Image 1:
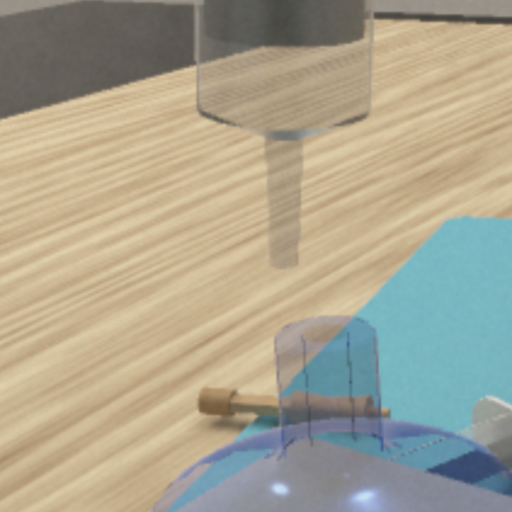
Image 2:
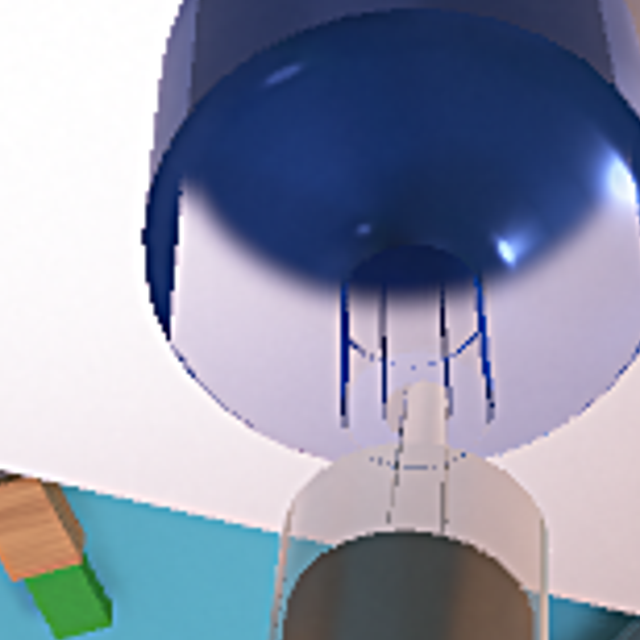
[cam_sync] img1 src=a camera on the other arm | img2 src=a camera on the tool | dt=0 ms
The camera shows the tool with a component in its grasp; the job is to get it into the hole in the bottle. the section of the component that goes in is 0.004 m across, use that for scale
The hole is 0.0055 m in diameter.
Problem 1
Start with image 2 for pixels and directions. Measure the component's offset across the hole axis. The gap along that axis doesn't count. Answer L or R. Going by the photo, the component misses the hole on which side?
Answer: R

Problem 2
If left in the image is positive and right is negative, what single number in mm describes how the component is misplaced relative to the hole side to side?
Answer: -1 mm

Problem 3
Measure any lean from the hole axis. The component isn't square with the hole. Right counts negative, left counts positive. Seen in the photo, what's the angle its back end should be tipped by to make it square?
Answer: -5°

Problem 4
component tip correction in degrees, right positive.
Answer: -5

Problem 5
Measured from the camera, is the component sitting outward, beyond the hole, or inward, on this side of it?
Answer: Inward

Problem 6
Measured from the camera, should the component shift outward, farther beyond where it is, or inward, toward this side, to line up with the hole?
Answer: Outward

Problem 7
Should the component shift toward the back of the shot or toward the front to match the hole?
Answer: Toward the back
